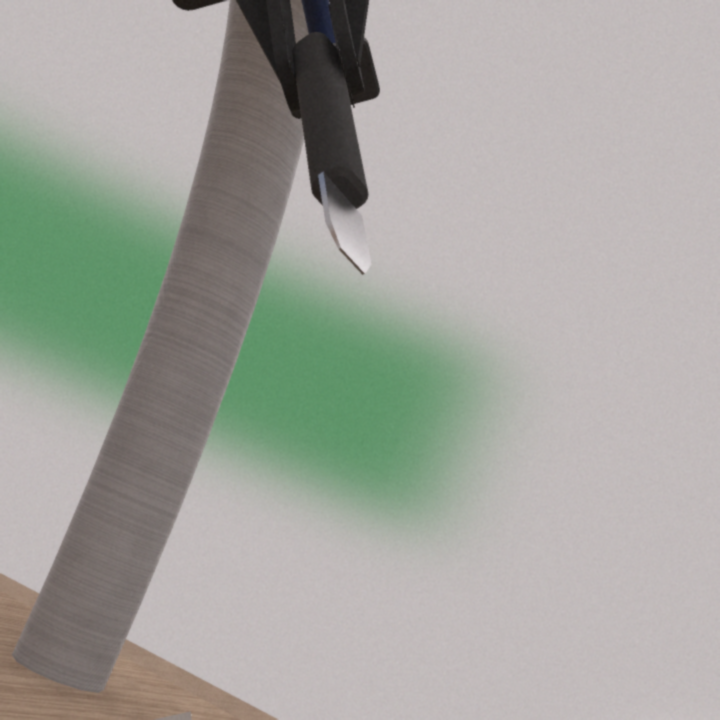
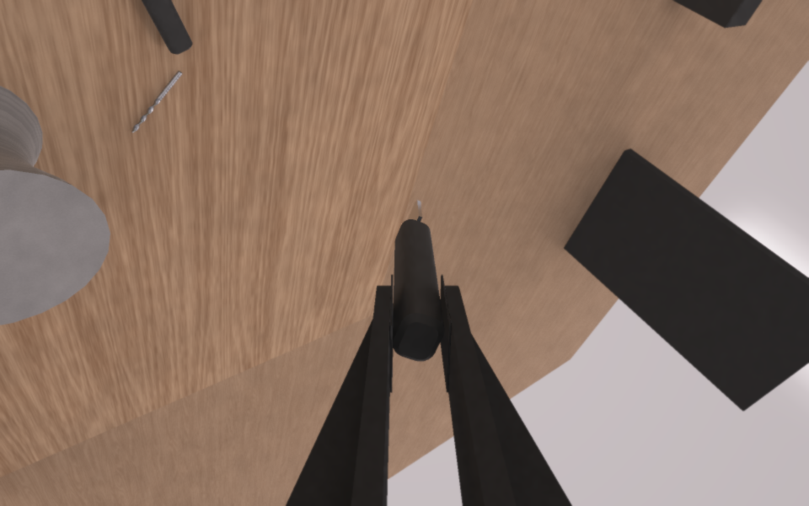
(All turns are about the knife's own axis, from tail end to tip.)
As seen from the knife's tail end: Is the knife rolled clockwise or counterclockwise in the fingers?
Clockwise
